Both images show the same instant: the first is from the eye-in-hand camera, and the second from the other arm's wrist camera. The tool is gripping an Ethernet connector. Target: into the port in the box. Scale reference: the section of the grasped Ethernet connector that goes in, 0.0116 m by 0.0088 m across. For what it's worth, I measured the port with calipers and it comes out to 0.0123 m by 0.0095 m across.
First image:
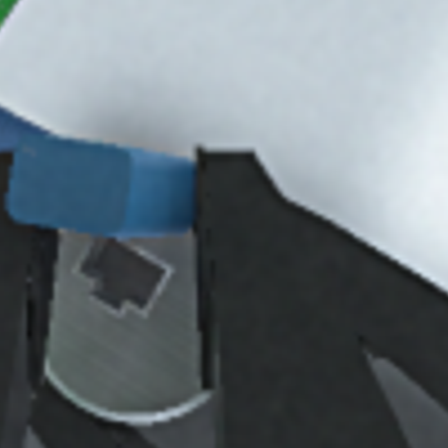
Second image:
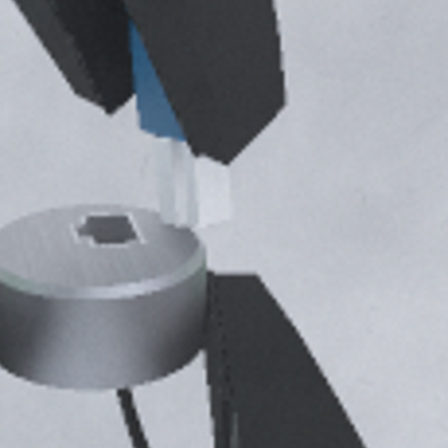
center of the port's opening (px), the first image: [122, 270]
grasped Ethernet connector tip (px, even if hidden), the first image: [168, 192]
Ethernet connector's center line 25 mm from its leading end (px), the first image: [129, 189]
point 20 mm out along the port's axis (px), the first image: [105, 275]
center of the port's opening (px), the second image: [111, 229]
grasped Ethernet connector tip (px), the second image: [196, 217]
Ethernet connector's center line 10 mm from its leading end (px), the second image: [191, 159]
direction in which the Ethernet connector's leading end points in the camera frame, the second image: [0.10, 0.97, 0.24]
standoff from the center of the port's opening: 0.9 mm
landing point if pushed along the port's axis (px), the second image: [196, 222]
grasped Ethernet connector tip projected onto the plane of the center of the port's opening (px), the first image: [168, 192]

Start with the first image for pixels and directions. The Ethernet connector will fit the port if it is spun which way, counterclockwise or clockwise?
clockwise

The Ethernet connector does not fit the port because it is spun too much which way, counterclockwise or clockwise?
counterclockwise

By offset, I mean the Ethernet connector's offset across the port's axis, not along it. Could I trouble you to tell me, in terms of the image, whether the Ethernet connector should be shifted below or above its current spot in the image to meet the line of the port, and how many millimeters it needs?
Below, 12.5 mm

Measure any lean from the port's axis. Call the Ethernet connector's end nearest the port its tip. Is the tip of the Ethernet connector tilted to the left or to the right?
The tip is tilted to the right.

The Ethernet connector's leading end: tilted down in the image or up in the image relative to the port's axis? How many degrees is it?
0°

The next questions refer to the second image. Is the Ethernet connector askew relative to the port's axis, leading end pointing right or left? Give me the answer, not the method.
right

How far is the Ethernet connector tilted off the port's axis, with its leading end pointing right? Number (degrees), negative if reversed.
5
